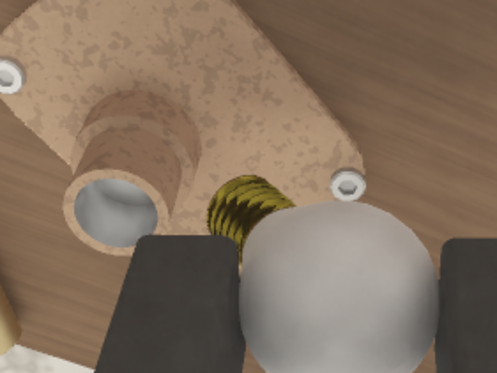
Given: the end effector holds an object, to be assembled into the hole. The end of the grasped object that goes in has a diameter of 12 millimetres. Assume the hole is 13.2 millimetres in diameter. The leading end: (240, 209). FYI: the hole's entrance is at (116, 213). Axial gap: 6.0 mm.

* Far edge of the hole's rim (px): (108, 245)
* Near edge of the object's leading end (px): (246, 174)
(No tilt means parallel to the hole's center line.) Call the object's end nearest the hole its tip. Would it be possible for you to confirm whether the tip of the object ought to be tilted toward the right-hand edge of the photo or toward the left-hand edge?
It ought to be tilted toward the right-hand edge.
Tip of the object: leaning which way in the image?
Left
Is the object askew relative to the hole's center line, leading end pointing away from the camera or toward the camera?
Away
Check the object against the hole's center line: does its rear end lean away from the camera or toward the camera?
Toward
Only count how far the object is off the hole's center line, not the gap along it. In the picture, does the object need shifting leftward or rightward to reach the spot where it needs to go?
It needs shifting leftward.
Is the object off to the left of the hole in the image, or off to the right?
It's off to the right.
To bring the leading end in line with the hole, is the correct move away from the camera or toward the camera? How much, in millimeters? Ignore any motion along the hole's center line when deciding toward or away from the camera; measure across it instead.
Away, 12 mm
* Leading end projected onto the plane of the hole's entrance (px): (244, 187)
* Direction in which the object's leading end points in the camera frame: [-0.54, -0.48, 0.69]
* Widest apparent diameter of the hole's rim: 86 px
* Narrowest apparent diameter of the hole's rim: 66 px
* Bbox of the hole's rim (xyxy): [74, 178, 157, 247]
